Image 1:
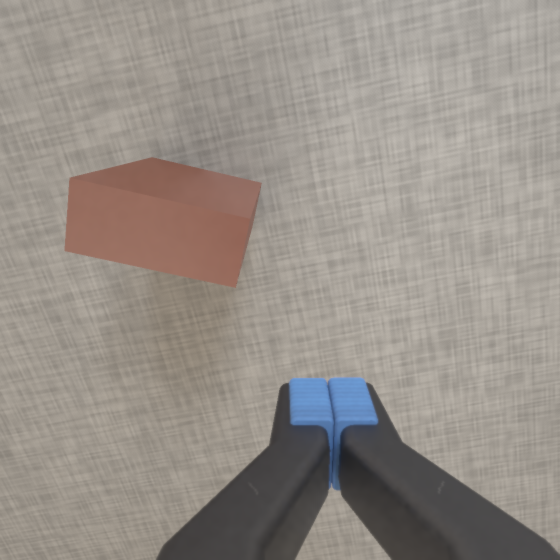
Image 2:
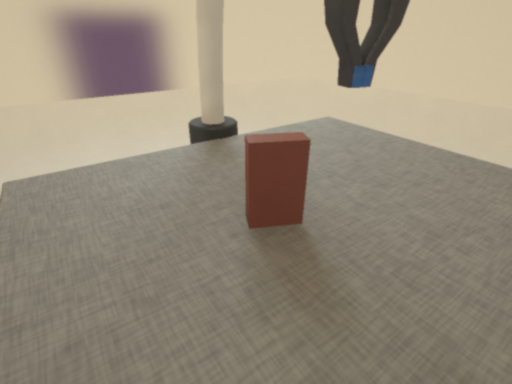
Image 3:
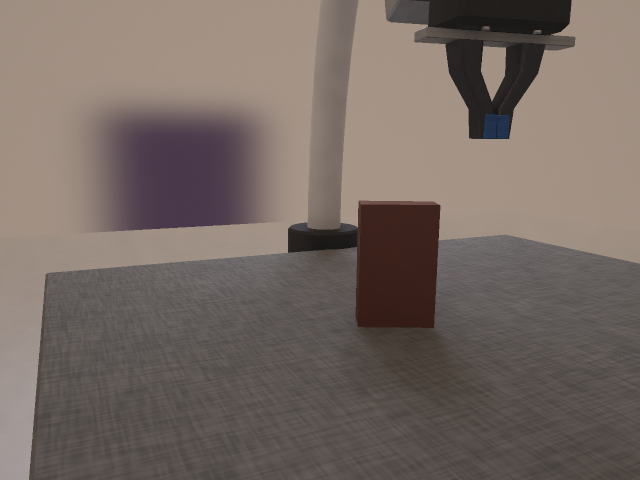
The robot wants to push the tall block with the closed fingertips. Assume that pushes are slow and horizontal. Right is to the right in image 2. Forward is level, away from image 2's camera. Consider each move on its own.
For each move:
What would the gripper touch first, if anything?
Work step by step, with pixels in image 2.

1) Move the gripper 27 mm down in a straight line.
Path of the gripper's tip: [353, 85] to [348, 120]
Height above the table: 129 mm to 102 mm
Nothing is in the way.
Answer: Nothing

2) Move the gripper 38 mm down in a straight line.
Path of the gripper's tip: [353, 85] to [345, 134]
Height above the table: 129 mm to 91 mm
Nothing is in the way.
Answer: Nothing
